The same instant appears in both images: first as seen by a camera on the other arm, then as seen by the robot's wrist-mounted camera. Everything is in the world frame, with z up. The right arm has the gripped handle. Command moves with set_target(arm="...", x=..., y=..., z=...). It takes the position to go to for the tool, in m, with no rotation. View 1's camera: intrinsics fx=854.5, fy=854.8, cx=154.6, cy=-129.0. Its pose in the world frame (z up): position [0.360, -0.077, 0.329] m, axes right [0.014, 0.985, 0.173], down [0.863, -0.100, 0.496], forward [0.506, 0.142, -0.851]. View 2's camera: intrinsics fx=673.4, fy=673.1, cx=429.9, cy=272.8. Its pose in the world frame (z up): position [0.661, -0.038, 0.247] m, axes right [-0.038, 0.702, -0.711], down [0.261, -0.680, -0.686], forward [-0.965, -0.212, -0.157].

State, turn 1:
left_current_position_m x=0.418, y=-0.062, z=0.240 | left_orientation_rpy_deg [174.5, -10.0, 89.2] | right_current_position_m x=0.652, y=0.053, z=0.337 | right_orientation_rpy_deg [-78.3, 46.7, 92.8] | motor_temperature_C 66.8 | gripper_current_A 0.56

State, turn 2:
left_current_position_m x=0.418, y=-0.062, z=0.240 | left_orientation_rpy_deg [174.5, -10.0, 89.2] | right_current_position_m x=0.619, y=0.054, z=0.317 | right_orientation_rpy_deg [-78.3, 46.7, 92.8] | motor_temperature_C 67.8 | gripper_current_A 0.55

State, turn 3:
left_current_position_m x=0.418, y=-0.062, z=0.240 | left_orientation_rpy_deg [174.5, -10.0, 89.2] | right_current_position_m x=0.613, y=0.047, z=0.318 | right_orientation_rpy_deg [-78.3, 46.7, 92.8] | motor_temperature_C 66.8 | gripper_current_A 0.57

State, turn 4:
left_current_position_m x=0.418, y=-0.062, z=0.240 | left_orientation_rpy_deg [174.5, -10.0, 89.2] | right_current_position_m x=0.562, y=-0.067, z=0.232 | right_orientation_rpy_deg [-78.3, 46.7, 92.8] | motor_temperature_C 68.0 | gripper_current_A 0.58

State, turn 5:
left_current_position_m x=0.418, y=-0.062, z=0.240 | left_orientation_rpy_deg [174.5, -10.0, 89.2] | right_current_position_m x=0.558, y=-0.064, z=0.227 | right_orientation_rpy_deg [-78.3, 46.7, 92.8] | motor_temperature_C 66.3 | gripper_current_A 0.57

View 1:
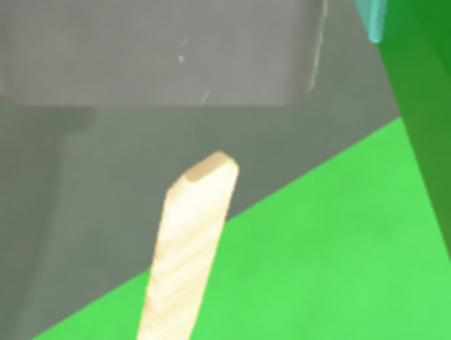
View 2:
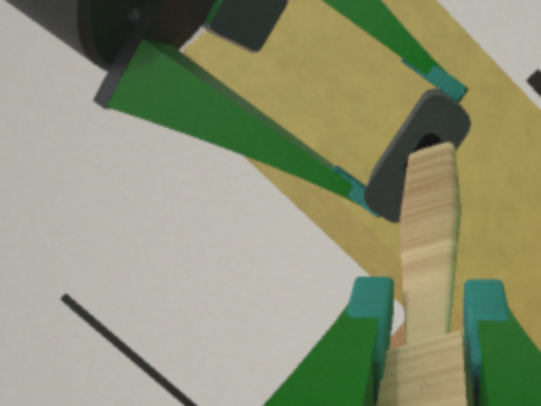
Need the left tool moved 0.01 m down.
set_target(arm="left", x=0.418, y=-0.062, z=0.230)

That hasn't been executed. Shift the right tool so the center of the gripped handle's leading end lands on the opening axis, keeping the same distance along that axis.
set_target(arm="right", x=0.558, y=-0.069, z=0.225)
